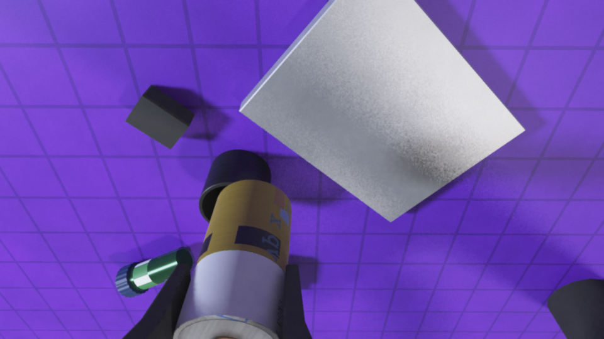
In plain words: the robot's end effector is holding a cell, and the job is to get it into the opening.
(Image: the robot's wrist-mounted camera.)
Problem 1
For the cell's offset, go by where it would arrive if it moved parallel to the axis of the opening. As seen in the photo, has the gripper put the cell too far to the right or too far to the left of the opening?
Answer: It has put it too far to the right.
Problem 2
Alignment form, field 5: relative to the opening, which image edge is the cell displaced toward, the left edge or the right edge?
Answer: Right edge
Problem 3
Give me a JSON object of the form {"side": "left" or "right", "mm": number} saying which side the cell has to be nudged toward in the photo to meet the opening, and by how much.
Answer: {"side": "left", "mm": 10.2}
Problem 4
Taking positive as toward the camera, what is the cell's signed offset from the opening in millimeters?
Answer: +36.2 mm
